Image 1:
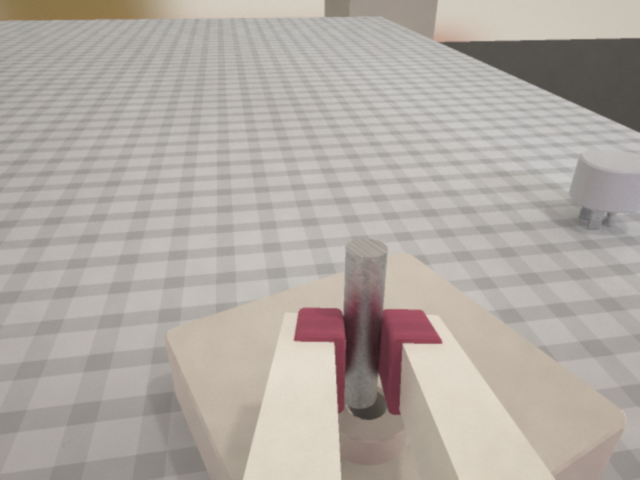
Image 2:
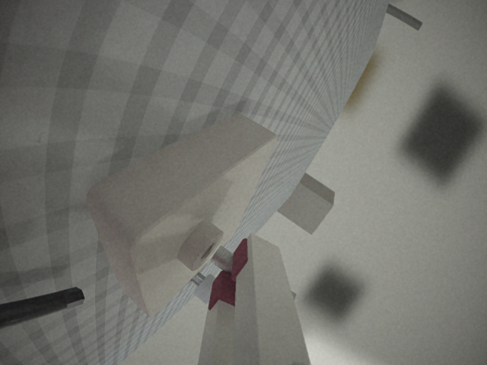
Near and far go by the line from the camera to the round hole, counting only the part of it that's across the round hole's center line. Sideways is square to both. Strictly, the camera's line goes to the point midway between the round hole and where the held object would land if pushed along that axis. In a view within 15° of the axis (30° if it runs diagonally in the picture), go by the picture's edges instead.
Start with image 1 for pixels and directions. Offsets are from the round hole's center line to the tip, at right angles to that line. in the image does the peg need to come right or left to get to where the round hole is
right
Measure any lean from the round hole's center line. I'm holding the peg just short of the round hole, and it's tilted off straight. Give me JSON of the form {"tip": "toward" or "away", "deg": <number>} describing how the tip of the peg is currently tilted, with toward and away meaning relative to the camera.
{"tip": "toward", "deg": 5.4}
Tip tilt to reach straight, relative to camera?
5.4° away from the camera.
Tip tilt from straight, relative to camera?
5.4° toward the camera.
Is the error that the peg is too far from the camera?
No
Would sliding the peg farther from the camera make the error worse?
No
